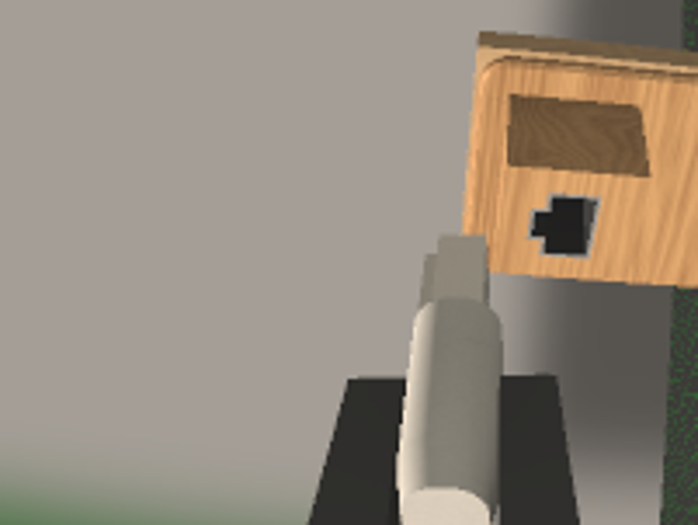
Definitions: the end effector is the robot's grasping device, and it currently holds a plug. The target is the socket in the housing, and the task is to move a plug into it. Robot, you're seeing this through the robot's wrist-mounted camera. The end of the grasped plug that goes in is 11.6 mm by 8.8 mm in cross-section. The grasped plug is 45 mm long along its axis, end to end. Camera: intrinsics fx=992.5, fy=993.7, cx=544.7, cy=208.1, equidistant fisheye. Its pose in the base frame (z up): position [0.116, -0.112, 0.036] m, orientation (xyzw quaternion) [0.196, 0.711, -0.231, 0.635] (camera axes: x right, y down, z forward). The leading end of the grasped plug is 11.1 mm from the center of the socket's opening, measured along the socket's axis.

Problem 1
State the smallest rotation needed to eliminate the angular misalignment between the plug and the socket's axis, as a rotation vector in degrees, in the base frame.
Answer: [-1, 0, -5]
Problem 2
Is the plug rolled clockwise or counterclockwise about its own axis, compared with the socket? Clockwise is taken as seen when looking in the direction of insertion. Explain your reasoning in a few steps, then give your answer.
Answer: Across its tip, its midline runs from (434, 265) to (496, 264)
Matched to the socket, that would run from (434, 262) to (495, 267)
So it's rolled about 7° counterclockwise
Answer: Counterclockwise
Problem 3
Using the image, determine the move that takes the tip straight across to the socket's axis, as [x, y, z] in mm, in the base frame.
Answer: [1.1, 0.3, -15.5]
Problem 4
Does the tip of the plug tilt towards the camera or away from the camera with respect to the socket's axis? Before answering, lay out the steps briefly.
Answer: If it were straight, the plug would be seen about 45° from end-on
It's seen about 40° from end-on
Its back end leans 45 - 40 = 5° towards the camera, so its tip points away from the camera
Answer: Away
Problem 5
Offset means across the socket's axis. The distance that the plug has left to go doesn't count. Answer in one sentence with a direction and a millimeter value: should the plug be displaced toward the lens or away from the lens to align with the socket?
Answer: It should be displaced 2.6 mm away from the lens.
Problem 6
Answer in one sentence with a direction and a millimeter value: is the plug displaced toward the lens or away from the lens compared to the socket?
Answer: It is displaced 2.6 mm toward the lens.
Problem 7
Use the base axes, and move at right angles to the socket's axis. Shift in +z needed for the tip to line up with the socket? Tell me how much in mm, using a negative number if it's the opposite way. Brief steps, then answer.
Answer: Move right ≈ 15.3 mm, along [-0.09, -0.02, -1.00]
Move away from the camera ≈ 2.6 mm, along [0.97, 0.23, -0.09]
z: 15.3 × -1.0 + 2.6 × -0.09 = -15.5 mm
Answer: -15.5
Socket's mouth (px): (569, 226)
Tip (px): (465, 265)
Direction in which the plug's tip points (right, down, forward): [-0.01, -0.60, 0.80]
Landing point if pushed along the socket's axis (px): (468, 213)
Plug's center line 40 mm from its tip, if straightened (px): (451, 507)
